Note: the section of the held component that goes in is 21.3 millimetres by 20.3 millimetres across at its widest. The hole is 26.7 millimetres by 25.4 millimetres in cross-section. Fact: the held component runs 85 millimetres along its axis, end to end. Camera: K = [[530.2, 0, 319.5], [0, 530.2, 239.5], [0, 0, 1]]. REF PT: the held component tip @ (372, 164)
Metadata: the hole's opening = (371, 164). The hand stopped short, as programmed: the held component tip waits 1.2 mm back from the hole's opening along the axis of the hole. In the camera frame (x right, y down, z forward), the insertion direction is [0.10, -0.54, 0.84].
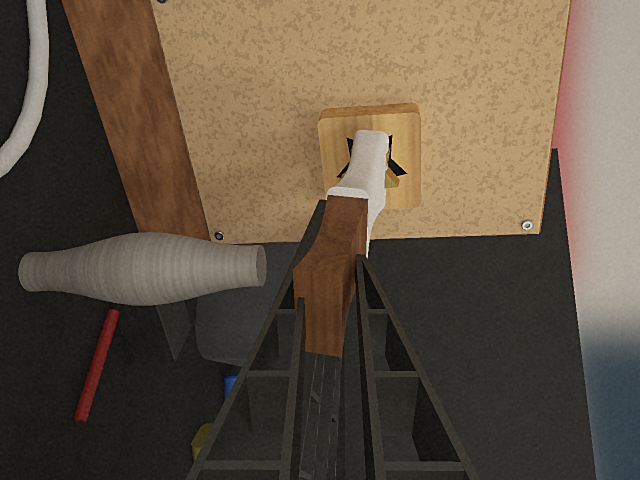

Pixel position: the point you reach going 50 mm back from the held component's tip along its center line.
(346, 237)

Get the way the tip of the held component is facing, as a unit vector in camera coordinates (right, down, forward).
[0.23, -0.54, 0.81]

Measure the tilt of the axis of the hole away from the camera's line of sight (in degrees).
25°

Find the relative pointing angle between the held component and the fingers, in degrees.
13°

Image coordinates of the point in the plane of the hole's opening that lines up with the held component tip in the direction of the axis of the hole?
(372, 162)

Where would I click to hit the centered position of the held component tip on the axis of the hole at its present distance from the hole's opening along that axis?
(370, 166)

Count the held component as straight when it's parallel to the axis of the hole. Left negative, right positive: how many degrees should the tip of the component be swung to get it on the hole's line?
-8°

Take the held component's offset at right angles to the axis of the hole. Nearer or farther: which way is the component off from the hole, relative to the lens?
Nearer

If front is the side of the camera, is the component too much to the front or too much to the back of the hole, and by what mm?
Too much to the front, 0.8 mm.

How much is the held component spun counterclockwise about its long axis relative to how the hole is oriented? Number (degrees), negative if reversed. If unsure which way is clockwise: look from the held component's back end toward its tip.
-5

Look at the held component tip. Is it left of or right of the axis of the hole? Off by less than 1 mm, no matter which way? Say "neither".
neither

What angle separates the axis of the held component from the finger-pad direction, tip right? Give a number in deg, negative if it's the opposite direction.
13

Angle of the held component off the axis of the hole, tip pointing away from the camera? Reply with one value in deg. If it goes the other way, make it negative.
-1

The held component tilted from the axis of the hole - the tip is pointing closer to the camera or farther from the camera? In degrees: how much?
closer, 1°
